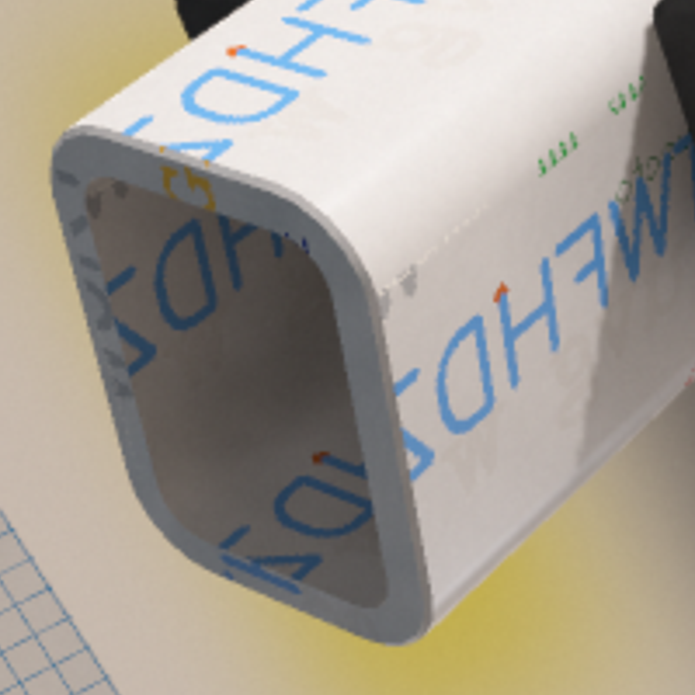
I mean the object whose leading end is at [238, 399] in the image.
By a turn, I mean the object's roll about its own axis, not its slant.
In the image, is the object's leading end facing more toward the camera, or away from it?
Toward
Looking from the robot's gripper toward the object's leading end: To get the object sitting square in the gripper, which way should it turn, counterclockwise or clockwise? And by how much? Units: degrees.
11.8 degrees clockwise
